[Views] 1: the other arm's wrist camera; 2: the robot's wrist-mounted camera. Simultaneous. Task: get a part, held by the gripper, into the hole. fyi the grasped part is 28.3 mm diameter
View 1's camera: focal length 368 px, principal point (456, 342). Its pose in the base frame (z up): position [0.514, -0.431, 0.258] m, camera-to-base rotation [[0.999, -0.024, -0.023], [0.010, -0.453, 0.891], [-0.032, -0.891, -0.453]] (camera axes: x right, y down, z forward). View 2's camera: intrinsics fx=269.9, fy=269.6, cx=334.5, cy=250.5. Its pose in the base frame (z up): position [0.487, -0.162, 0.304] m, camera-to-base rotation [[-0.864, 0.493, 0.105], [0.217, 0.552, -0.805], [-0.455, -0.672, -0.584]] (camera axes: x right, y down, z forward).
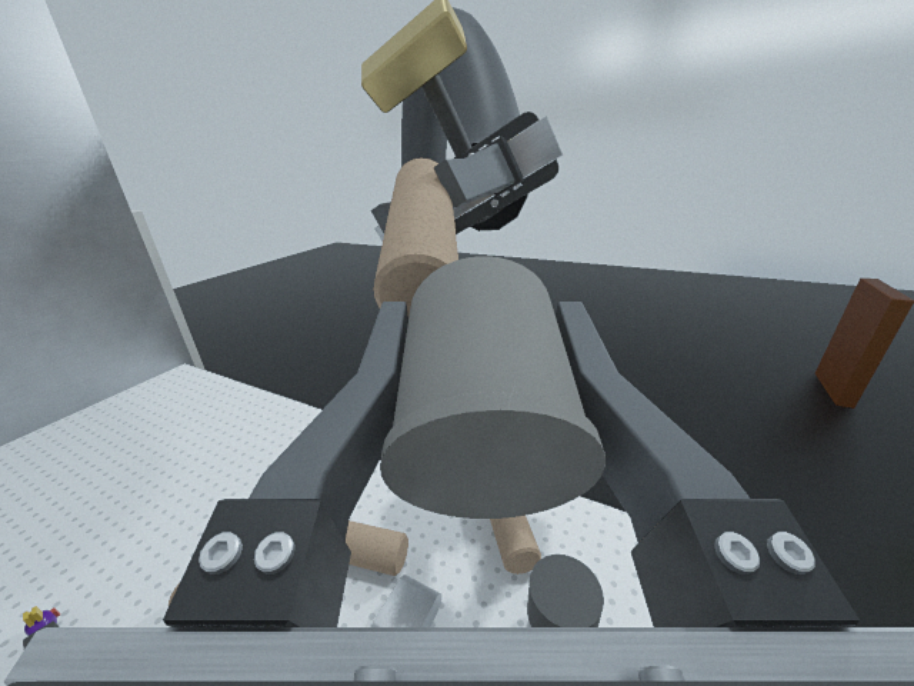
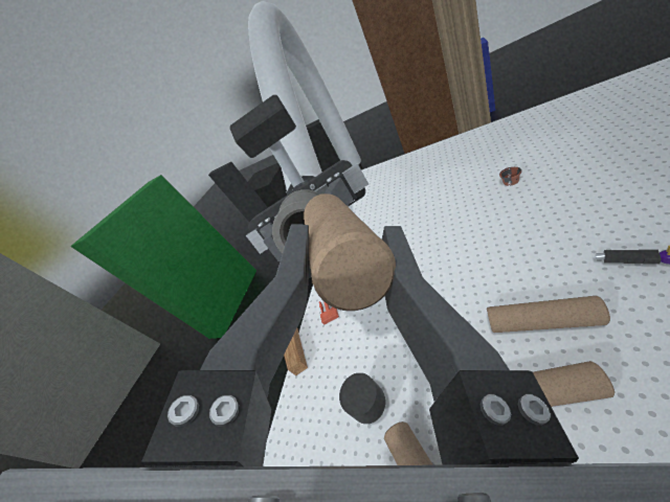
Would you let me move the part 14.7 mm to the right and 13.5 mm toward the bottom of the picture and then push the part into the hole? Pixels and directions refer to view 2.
No. That move goes the wrong way. Tilt the part's back end 3° to the left, pivoting on its tip. Shift the part 14.7 mm to the left and 13.5 mm toward the bottom of the picture. Then slide it straight in.

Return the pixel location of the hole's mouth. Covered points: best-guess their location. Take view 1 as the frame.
(480, 317)

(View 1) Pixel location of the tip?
(418, 296)

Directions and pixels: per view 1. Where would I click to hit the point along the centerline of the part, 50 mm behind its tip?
(421, 227)

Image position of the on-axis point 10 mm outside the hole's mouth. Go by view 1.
(478, 297)

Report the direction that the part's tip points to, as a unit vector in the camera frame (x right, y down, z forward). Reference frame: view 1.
[0.05, 0.67, -0.74]

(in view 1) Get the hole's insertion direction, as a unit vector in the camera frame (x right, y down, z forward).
[0.00, 0.69, -0.72]

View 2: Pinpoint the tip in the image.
(325, 215)

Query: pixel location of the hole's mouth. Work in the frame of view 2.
(304, 232)

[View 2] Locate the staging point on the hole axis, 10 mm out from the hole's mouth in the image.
(303, 236)

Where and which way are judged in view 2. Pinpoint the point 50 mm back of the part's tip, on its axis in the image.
(335, 235)

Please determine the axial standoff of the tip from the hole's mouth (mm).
5.7 mm

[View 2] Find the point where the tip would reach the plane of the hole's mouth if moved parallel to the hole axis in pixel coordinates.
(325, 213)

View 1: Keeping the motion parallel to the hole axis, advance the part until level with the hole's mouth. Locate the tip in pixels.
(416, 308)
